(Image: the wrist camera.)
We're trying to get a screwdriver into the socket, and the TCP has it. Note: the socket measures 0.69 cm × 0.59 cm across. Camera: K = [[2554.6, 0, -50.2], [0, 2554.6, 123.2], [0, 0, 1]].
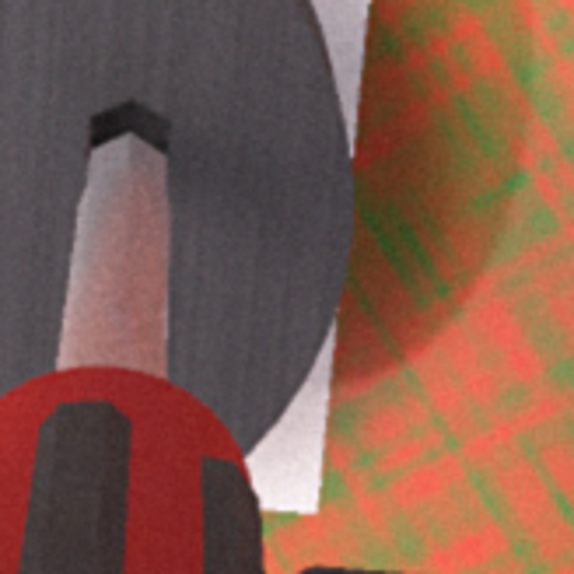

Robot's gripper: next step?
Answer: It's lined up and straight, so slide it straight in.
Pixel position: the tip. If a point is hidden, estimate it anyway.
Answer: [127, 172]
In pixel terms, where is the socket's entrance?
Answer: [129, 143]
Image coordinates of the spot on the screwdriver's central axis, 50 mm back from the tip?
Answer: [107, 427]
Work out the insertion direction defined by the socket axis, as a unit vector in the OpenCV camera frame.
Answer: [0.09, -0.27, 0.96]
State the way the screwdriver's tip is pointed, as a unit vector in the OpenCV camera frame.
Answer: [0.09, -0.27, 0.96]
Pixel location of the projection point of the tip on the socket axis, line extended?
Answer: [127, 171]
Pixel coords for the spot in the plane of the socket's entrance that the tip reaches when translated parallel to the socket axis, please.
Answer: [129, 144]
